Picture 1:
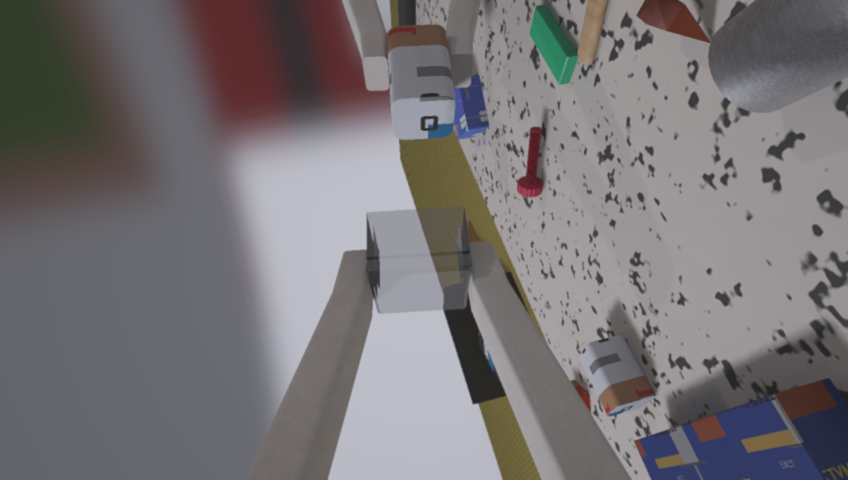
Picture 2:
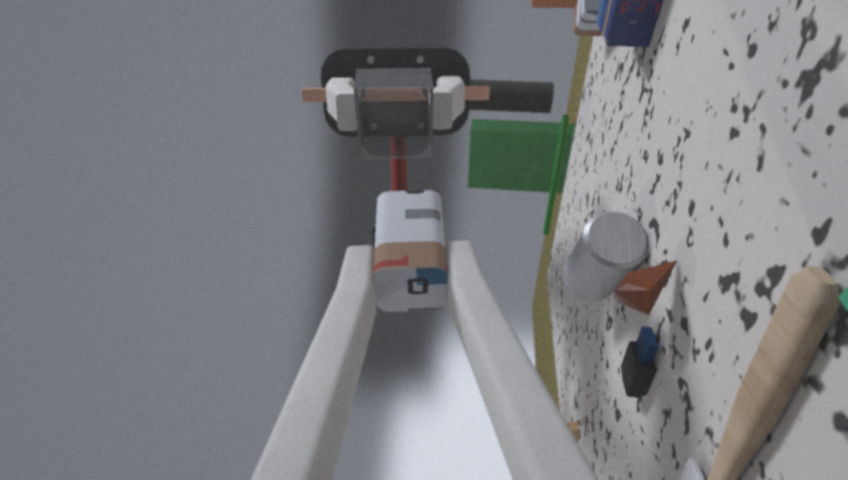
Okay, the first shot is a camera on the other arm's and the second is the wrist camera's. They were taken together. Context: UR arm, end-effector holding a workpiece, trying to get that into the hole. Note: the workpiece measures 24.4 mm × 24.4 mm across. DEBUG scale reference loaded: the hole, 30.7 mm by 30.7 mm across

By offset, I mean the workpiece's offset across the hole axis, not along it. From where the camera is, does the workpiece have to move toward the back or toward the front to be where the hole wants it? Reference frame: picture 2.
front
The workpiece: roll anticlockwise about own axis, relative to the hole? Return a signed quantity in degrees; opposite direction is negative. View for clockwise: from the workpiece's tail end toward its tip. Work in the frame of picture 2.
+1
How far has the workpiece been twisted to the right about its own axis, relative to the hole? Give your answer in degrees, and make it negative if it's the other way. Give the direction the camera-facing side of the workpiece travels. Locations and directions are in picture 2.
-1
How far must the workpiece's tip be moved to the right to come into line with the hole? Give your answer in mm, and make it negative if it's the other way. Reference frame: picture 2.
-5.2
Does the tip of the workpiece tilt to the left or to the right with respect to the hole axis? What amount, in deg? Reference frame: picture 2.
right, 1°
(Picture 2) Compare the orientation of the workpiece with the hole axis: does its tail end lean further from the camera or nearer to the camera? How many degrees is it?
further, 6°
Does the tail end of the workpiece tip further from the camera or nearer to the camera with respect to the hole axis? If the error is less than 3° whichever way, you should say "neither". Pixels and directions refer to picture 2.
further
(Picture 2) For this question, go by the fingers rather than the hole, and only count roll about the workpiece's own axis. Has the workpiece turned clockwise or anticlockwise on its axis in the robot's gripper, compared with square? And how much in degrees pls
0°
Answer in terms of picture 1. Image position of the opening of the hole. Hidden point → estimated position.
(417, 235)
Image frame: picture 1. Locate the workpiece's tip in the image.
(423, 119)
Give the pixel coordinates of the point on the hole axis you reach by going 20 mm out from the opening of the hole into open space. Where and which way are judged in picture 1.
(414, 192)
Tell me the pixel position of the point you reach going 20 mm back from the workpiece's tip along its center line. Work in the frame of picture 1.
(419, 80)
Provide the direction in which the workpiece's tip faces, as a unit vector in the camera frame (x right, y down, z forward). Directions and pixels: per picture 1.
[0.08, 0.90, -0.42]
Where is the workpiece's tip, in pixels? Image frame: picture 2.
(409, 213)
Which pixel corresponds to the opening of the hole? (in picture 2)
(395, 125)
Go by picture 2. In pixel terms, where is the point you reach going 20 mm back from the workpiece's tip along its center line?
(410, 251)
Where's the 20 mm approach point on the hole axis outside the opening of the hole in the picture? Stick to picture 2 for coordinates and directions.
(395, 148)
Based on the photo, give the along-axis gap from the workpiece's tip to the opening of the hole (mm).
42.6 mm
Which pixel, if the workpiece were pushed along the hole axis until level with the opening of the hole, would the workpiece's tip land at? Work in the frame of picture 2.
(407, 157)
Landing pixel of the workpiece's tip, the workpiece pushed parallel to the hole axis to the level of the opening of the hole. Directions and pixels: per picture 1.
(430, 208)
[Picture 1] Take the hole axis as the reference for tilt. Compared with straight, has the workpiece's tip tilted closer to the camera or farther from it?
Farther from the camera.
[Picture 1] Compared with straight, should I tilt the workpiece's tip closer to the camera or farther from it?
Closer to the camera.
